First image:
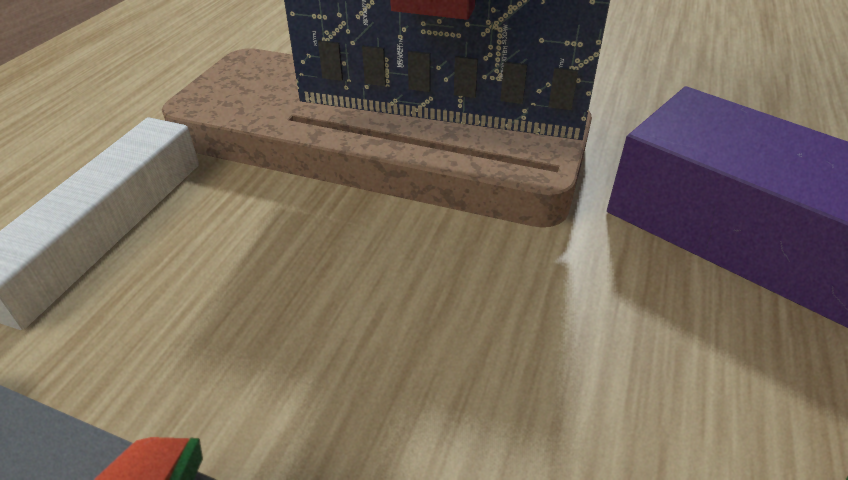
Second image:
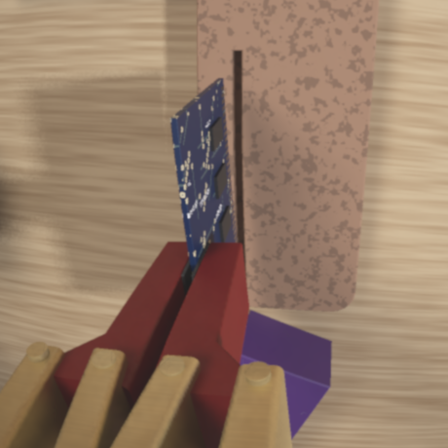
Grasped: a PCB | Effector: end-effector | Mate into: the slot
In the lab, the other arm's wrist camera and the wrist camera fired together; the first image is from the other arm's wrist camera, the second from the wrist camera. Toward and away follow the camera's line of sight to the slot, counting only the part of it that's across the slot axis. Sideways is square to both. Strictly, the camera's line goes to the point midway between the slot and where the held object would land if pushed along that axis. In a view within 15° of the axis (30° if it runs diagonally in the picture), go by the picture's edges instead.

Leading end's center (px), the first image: (434, 119)
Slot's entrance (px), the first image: (416, 141)
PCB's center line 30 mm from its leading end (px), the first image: (435, 24)
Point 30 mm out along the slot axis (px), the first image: (416, 55)
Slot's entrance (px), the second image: (238, 185)
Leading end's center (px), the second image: (232, 214)
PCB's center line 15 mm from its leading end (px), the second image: (223, 235)
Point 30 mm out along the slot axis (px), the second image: (218, 226)
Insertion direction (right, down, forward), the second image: [0.00, -0.40, 0.92]
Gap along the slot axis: 10 mm
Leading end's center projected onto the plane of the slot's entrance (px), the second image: (237, 201)
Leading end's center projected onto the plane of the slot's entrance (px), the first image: (434, 145)
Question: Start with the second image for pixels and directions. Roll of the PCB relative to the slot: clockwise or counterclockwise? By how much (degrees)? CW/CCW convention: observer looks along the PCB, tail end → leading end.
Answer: Counterclockwise, 3.4°
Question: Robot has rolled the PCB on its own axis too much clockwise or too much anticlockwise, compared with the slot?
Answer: anticlockwise
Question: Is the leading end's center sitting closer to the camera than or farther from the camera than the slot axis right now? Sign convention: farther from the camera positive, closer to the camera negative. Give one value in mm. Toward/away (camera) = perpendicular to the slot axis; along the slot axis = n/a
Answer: 6
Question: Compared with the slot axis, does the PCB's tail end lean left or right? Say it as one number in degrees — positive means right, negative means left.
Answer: 0.7
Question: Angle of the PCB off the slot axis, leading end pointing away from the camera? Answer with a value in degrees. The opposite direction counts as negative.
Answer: 1.1
